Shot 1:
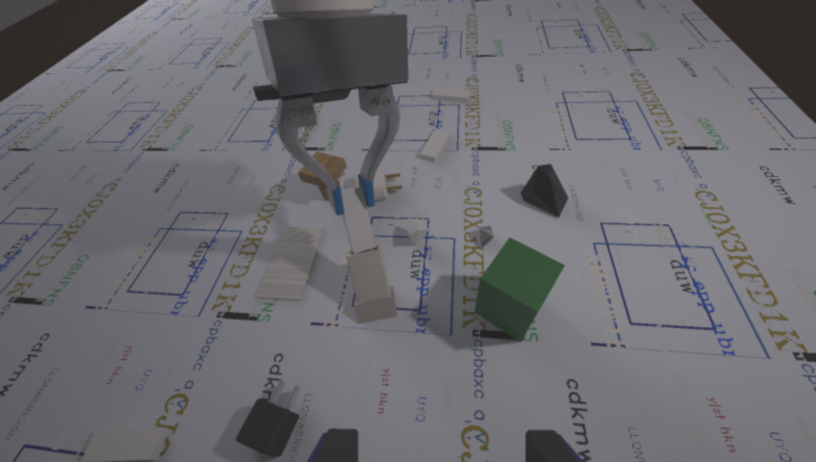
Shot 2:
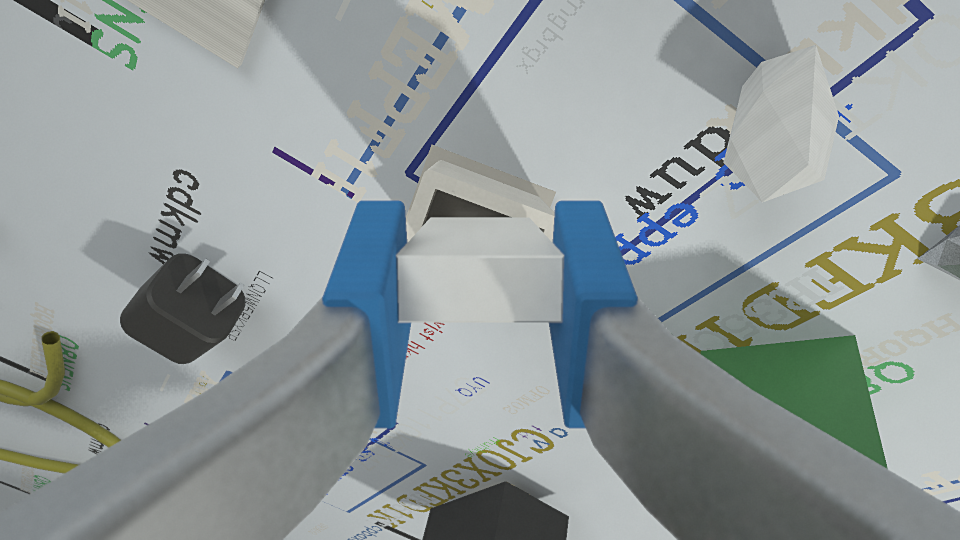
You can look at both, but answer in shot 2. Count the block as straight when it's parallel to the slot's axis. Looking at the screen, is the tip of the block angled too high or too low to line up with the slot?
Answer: Too low
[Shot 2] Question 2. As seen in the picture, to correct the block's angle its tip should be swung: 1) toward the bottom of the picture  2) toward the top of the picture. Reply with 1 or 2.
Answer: 2
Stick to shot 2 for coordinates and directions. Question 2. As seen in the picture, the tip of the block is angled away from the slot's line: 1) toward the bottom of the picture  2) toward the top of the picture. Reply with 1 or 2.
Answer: 1
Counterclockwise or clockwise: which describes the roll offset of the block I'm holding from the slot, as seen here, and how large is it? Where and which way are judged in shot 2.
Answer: Counterclockwise, 20.6°.
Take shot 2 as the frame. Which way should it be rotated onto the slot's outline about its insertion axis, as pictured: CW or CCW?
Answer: CW
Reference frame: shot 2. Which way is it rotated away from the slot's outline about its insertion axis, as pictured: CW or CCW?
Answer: CCW
